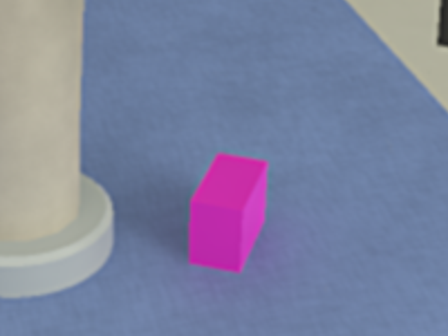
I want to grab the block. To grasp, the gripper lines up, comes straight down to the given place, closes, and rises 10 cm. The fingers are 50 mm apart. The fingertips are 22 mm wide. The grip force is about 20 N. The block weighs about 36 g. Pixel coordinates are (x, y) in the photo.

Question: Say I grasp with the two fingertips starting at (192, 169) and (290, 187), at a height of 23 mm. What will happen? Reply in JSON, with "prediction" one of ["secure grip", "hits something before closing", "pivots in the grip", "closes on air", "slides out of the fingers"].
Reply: {"prediction": "secure grip"}
